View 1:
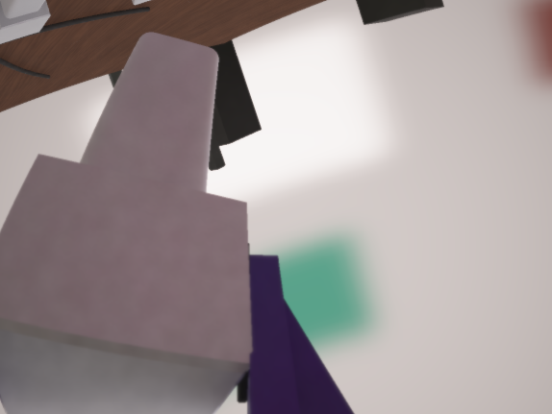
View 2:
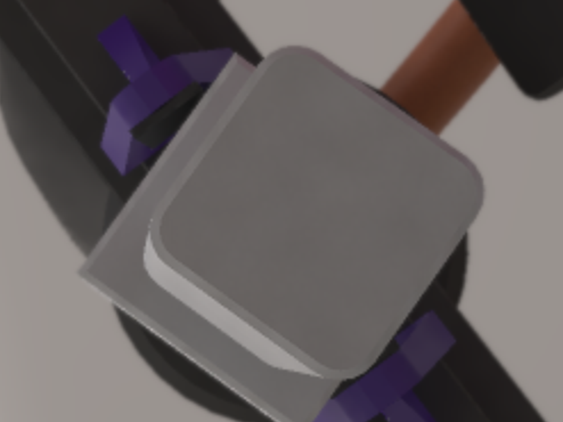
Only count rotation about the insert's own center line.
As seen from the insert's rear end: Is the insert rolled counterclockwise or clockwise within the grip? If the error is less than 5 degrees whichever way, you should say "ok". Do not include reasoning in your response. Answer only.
Clockwise
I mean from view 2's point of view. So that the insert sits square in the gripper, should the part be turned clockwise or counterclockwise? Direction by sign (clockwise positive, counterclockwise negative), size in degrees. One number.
17
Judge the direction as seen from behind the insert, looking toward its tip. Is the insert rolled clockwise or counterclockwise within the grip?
Clockwise
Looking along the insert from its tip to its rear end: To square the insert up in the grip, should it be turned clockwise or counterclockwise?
Clockwise
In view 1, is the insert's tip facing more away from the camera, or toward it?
Away
